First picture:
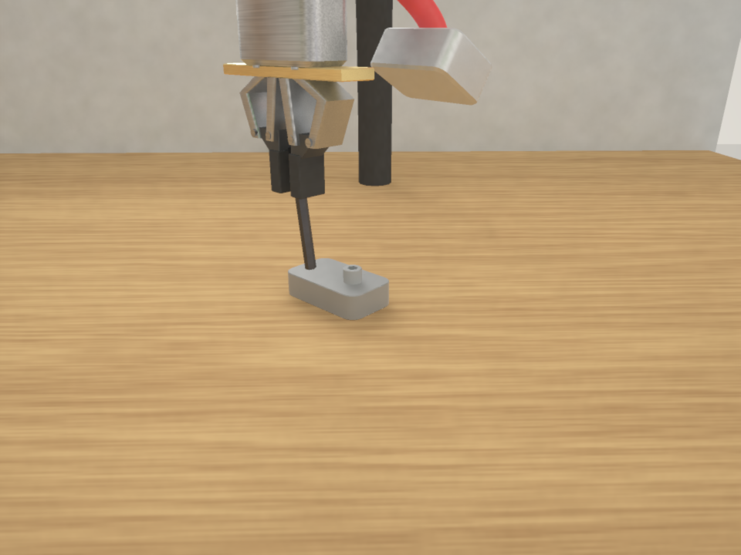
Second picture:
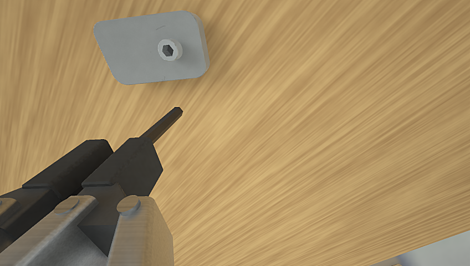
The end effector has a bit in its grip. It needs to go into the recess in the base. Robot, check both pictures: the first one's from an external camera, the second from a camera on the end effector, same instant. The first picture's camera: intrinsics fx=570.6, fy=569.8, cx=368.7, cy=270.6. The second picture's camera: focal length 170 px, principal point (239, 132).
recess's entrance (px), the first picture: (352, 267)
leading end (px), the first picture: (310, 268)
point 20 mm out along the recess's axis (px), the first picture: (352, 239)
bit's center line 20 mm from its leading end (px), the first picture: (306, 236)
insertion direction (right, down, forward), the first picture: [0.00, 0.93, 0.37]
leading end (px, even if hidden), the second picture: (178, 111)
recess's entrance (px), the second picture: (167, 50)
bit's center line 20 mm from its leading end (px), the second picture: (162, 125)
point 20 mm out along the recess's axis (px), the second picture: (152, 54)
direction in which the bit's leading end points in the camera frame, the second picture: [0.16, -0.52, 0.84]
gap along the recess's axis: 9.8 mm
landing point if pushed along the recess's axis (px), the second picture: (183, 105)
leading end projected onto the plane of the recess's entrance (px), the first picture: (311, 283)

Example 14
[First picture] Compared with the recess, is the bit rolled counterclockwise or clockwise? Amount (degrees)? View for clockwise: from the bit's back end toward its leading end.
2° clockwise

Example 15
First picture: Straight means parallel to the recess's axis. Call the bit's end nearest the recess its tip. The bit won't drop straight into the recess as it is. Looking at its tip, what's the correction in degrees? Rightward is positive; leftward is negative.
-6°

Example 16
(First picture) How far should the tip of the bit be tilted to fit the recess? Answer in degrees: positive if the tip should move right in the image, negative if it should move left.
-6°

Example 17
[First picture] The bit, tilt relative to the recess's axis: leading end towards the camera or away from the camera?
towards

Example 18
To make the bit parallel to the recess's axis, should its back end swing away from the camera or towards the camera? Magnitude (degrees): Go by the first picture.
6° towards

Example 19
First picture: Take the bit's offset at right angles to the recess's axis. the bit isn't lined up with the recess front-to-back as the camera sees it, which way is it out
forward, toward the camera

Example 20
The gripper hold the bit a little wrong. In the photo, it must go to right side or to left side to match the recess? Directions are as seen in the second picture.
Left side

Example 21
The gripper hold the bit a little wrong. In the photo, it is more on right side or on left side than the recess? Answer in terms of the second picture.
Right side
